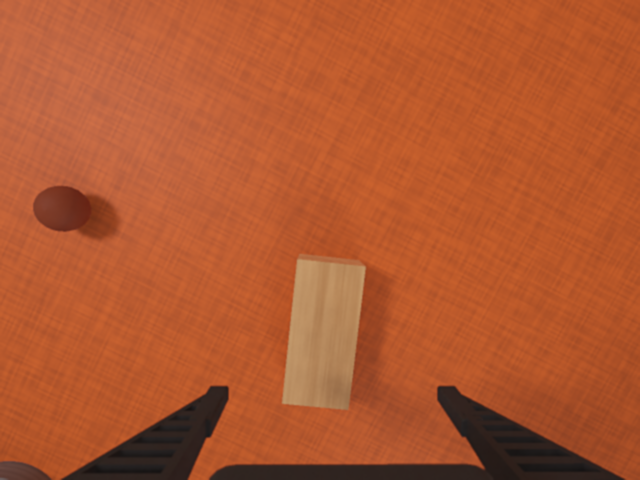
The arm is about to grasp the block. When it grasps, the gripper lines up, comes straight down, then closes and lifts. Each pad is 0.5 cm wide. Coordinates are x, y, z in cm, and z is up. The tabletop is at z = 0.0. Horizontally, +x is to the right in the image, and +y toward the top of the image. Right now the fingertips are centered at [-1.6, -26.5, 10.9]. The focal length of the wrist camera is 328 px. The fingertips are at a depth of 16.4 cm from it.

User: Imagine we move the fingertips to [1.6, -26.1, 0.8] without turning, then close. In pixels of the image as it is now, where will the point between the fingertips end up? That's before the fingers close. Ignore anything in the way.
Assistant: [365, 320]

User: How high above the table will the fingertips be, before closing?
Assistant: 0.8 cm

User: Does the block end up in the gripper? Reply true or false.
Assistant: false

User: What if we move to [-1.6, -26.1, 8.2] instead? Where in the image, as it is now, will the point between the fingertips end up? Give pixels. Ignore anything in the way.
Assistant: [330, 360]

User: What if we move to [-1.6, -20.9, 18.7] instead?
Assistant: [351, 340]
